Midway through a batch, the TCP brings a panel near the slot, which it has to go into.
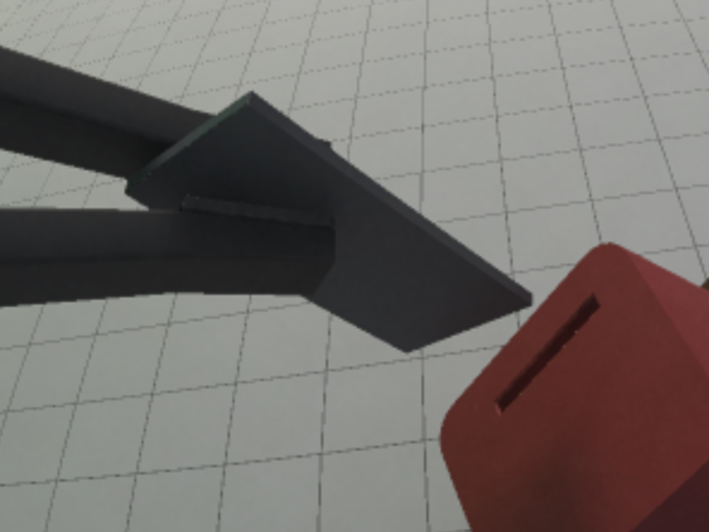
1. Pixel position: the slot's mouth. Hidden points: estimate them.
[544, 356]

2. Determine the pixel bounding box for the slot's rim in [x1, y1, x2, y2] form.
[495, 295, 598, 413]

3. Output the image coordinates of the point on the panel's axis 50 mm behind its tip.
[277, 207]

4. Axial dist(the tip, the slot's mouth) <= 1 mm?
No

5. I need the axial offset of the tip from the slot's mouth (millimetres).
15.6 mm

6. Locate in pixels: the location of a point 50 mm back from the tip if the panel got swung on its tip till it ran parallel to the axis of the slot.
[243, 240]

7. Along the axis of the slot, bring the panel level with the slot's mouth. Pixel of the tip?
[523, 345]

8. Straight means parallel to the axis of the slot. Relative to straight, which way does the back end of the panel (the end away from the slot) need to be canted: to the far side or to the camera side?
Far side

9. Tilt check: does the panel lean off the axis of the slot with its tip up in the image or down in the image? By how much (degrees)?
Down, 8 degrees

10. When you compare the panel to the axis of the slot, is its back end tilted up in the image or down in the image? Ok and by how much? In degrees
Up, 8 degrees

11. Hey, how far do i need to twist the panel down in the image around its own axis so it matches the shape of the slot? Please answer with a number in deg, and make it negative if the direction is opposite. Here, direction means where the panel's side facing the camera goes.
-23

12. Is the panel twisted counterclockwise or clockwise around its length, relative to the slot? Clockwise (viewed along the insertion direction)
Clockwise

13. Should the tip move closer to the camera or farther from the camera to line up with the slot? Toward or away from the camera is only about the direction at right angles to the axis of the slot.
Closer

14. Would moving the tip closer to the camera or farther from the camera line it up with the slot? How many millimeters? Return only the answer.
Closer, 7.2 mm
